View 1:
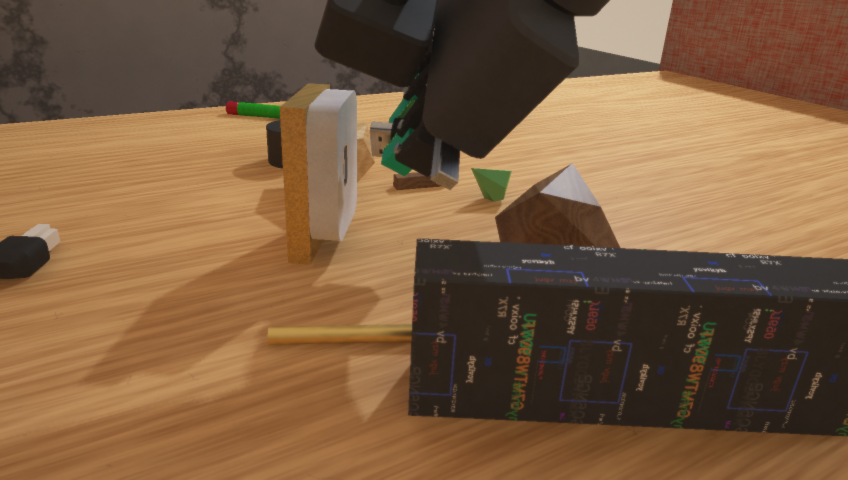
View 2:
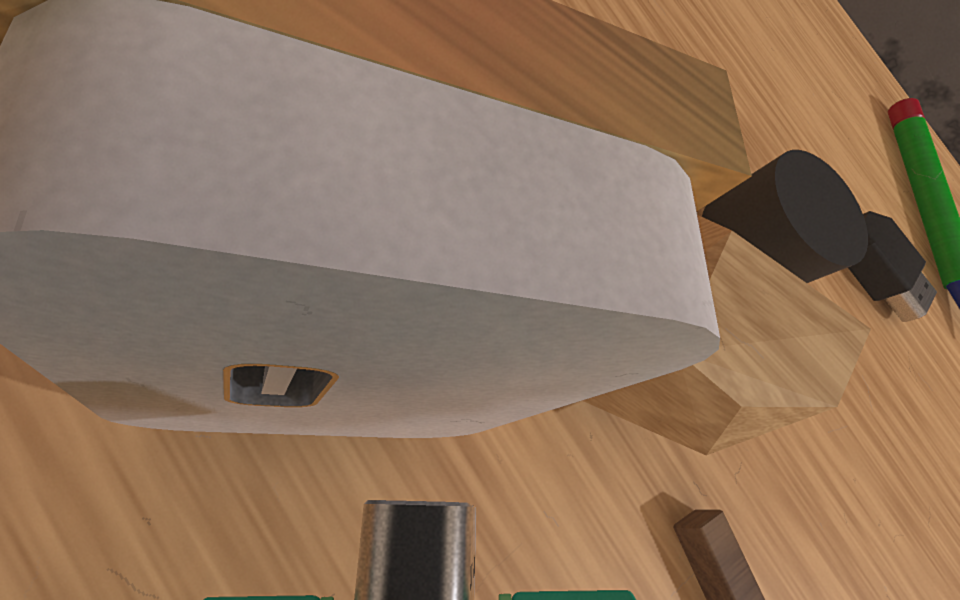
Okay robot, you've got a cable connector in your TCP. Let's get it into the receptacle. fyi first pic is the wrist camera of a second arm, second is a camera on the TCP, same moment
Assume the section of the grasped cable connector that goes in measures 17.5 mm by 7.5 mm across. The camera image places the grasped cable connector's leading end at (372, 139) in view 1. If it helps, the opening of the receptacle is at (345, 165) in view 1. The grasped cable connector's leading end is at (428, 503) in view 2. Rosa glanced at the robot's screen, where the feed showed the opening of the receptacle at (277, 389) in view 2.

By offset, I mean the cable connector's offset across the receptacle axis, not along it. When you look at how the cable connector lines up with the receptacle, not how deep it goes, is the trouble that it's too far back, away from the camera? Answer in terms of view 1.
Yes

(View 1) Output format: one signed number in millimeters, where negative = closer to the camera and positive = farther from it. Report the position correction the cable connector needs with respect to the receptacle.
-8.5

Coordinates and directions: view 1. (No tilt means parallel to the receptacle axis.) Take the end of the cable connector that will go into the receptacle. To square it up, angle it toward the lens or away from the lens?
Toward the lens

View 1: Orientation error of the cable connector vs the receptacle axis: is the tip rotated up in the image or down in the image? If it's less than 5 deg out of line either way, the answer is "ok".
ok

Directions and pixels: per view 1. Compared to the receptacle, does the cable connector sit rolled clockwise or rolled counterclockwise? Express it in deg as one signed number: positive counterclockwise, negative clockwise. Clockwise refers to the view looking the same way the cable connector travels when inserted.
25
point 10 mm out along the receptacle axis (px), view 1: (367, 166)
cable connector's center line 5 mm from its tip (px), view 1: (382, 140)
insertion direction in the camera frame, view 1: [-1.00, -0.07, 0.05]
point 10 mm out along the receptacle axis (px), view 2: (263, 502)
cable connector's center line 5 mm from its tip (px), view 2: (424, 572)
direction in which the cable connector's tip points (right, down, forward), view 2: [0.02, -0.93, 0.37]
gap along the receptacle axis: 10.4 mm
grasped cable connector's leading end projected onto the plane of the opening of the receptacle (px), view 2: (430, 377)
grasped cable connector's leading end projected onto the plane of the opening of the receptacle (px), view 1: (350, 137)

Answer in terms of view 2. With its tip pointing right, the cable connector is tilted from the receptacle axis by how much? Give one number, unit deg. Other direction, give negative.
3
